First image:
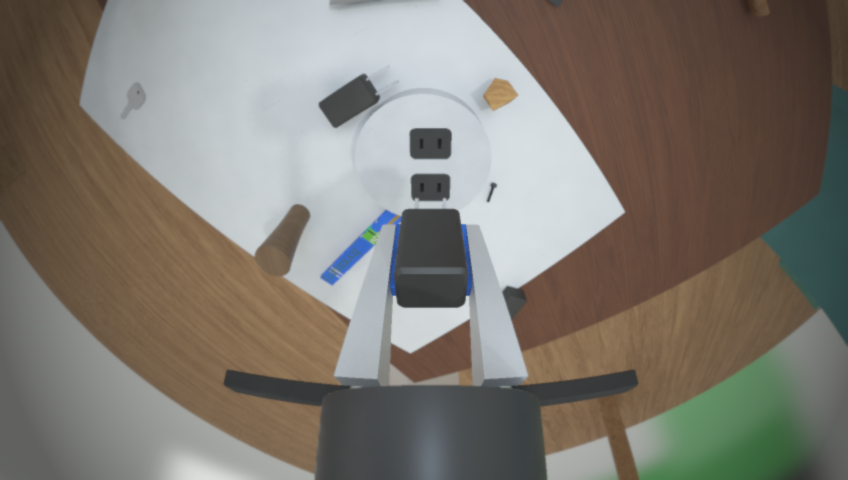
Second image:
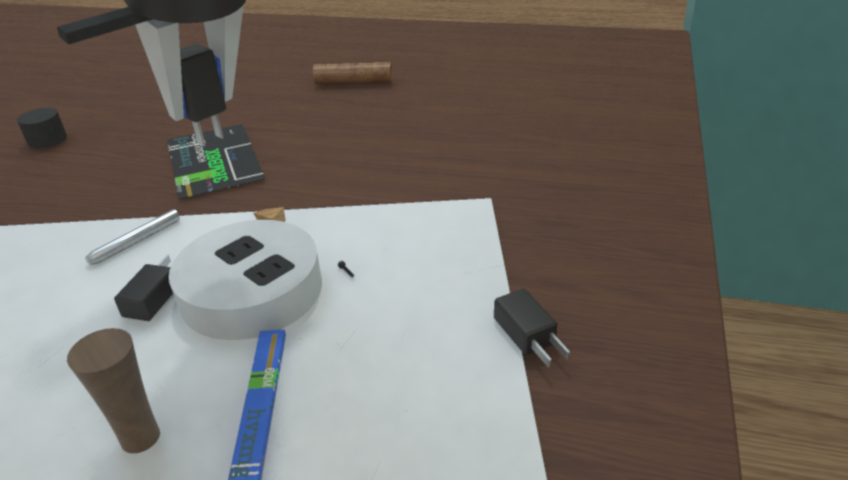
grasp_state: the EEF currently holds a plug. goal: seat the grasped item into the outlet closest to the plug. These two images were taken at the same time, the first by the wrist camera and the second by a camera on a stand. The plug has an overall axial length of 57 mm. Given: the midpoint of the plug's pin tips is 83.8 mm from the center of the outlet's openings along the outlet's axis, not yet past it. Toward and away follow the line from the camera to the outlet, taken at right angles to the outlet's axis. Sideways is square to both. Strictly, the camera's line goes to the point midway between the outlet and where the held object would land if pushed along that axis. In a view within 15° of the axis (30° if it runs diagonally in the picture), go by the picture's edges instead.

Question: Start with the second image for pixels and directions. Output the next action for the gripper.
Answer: It's lined up and straight, so guide it straight in.
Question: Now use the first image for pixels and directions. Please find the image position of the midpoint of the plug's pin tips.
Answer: [430, 203]
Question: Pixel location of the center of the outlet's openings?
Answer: [430, 144]
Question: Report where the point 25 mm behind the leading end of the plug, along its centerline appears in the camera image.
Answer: [430, 235]
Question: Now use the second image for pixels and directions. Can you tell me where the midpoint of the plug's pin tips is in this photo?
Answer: [210, 140]
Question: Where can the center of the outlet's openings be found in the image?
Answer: [239, 249]
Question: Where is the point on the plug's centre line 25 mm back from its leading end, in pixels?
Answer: [201, 103]
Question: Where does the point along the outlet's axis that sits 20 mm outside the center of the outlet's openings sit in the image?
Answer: [233, 225]
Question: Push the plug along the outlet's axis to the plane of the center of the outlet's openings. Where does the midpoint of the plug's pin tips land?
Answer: [239, 249]
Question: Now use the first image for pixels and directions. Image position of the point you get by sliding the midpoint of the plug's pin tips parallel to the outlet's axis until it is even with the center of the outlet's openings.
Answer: [430, 143]
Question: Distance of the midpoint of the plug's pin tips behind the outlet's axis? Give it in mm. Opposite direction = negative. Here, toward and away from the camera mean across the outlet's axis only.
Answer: 0
